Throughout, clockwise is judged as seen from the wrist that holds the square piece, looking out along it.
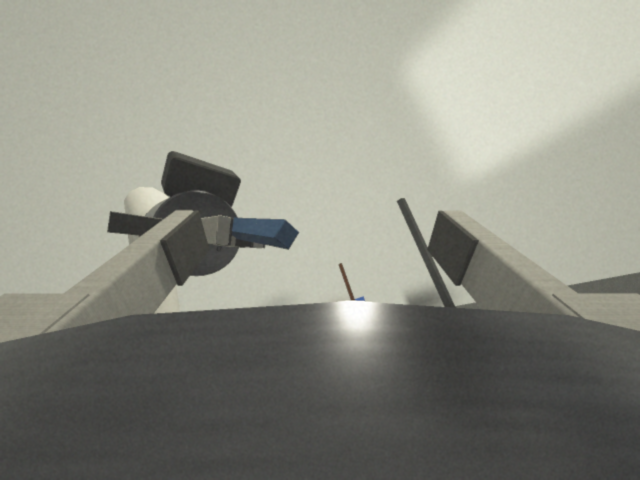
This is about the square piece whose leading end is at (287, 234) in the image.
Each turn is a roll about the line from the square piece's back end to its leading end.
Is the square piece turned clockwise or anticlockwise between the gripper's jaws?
Anticlockwise
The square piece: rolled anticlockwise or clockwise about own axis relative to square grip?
Anticlockwise
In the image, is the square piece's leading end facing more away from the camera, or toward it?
Toward
